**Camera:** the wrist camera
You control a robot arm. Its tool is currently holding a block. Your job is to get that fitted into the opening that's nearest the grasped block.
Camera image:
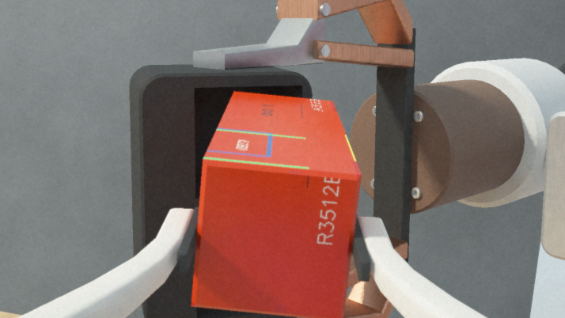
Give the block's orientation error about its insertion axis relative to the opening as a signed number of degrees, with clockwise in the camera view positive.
5°

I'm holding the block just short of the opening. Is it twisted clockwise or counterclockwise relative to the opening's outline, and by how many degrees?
Clockwise, 5 degrees.

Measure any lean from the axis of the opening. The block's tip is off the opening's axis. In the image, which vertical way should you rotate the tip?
Down

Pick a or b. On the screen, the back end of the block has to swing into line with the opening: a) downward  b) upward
b

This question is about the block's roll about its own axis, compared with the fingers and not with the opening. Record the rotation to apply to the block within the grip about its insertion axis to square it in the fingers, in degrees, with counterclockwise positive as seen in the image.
+3°

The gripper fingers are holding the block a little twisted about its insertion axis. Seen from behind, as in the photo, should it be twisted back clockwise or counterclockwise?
Counterclockwise

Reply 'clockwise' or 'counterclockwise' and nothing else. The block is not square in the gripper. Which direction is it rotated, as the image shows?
clockwise

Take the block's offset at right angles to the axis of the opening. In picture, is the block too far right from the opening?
Yes

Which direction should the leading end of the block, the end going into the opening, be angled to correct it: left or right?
left

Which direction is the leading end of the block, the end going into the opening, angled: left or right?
right
